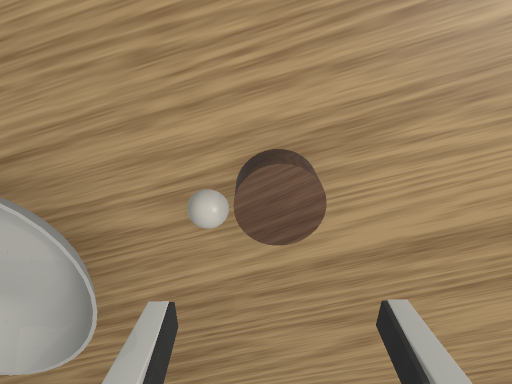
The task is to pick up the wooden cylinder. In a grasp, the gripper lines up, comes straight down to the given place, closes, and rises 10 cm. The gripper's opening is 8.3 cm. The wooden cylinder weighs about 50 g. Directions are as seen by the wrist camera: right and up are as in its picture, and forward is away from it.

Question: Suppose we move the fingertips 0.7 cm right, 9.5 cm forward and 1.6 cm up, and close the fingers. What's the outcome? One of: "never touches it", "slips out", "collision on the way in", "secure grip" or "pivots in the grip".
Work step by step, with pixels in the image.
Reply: Open fingertips: (221, 239) and (335, 238)
Their height above the table: 2.0 cm
Way in: clear.
The fingers overlap it by 1.0 cm from their tips.
They meet a corner or a slope.
That's too steep for friction to hold.
Answer: slips out

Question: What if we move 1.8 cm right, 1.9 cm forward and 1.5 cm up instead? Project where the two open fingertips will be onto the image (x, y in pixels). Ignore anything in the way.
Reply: (225, 266) and (399, 265)

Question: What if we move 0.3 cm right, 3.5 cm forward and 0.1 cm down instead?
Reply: (200, 290) and (358, 289)

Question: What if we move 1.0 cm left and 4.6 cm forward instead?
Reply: (180, 281) and (327, 280)

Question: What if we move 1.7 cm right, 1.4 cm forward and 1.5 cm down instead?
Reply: (221, 335) and (403, 333)

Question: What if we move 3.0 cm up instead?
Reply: (176, 240) and (378, 239)

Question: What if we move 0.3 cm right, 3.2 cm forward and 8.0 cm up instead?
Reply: (198, 133) and (359, 133)

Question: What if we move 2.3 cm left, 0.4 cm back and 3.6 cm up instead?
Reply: (116, 228) and (324, 227)

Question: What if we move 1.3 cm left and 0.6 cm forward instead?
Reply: (149, 309) and (342, 308)
